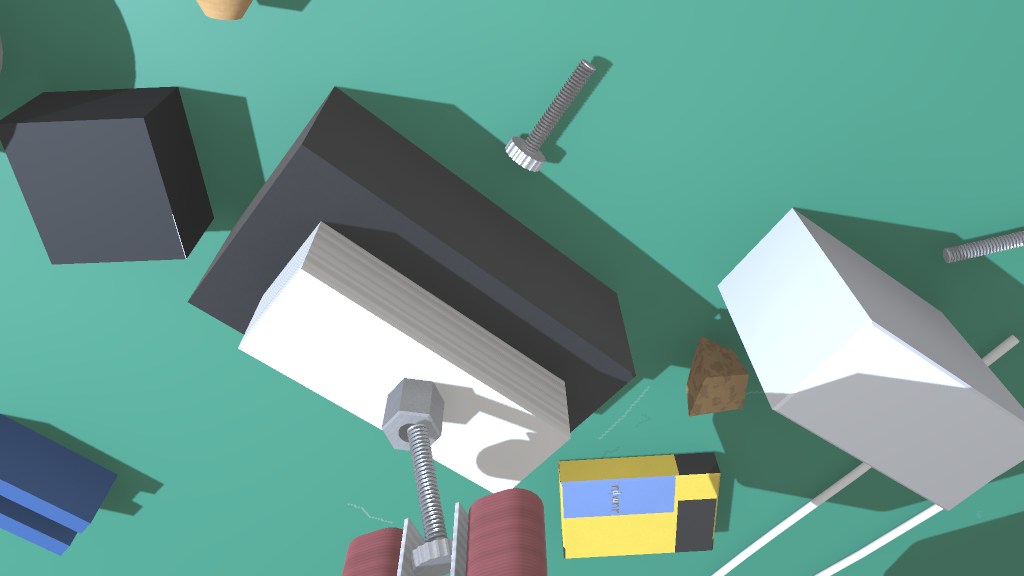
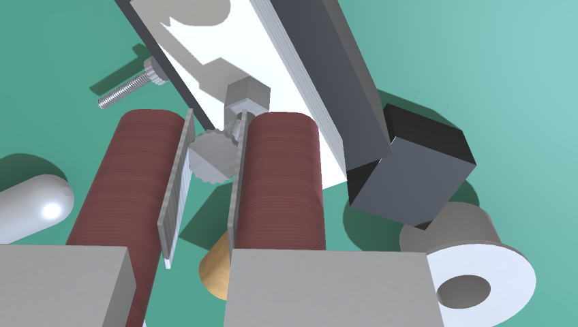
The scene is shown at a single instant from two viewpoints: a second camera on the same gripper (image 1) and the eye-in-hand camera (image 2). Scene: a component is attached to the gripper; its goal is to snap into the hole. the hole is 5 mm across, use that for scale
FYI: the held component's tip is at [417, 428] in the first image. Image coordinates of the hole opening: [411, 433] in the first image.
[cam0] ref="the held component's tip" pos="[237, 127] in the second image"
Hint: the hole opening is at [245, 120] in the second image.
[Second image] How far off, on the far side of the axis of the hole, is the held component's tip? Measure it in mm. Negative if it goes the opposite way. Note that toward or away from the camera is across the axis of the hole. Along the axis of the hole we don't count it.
1.5
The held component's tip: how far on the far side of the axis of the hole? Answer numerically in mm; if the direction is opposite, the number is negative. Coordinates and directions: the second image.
1.5
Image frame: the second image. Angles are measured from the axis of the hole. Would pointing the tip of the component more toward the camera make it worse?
No
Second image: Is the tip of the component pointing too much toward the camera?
No
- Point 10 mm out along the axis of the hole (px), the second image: [242, 147]
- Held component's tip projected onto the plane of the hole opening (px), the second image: [237, 125]
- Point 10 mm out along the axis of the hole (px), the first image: [406, 471]
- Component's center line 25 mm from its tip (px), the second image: [215, 156]
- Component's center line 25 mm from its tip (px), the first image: [439, 557]
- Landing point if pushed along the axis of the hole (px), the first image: [417, 425]
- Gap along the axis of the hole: 0.8 mm
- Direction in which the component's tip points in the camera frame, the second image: [0.07, -0.26, 0.96]
